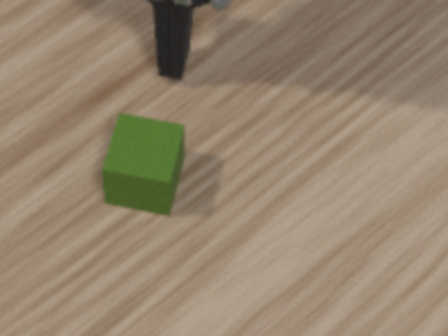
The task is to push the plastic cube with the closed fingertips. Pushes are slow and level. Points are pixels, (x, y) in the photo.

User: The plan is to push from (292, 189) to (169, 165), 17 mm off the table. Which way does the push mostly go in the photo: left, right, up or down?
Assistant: left

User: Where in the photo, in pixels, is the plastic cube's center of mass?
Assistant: (144, 164)

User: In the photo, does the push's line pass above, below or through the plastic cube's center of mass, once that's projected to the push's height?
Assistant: Through it

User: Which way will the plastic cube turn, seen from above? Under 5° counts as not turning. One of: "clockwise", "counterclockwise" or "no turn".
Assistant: no turn
